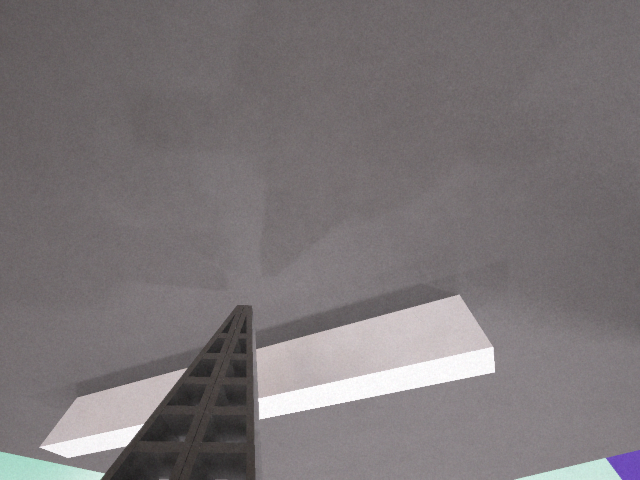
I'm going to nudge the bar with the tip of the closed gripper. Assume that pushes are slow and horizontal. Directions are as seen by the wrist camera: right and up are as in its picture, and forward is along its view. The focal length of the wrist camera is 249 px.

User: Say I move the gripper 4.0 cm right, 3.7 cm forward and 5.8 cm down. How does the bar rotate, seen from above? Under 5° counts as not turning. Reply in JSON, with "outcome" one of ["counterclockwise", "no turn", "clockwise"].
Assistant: {"outcome": "clockwise"}

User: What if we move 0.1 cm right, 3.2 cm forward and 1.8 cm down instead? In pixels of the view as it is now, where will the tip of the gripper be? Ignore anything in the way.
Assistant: (264, 330)
